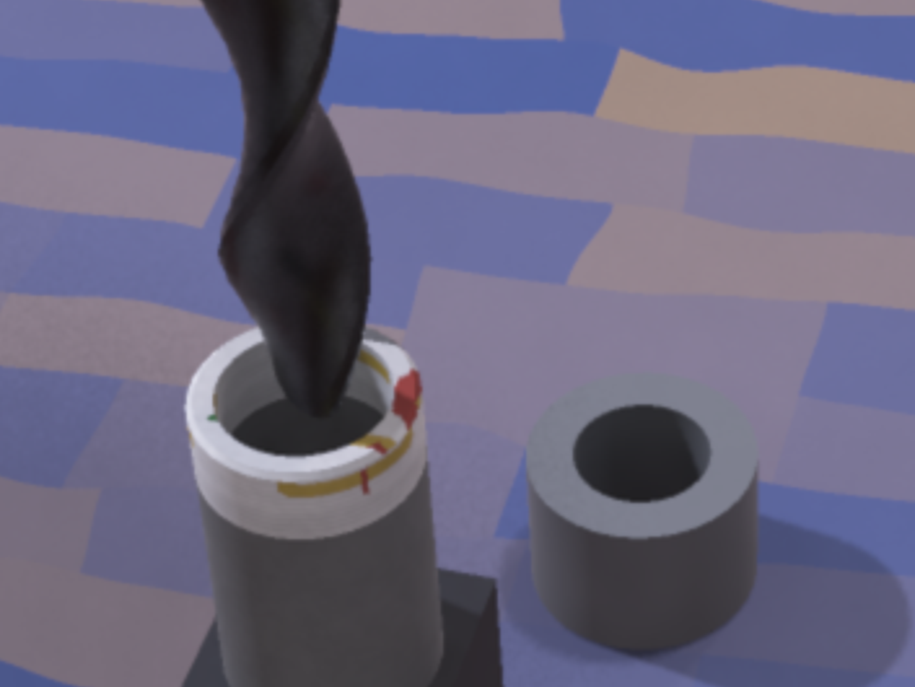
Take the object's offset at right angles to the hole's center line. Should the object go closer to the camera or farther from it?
Closer
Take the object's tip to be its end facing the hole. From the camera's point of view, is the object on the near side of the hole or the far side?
The far side.
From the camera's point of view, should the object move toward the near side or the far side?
Toward the near side.
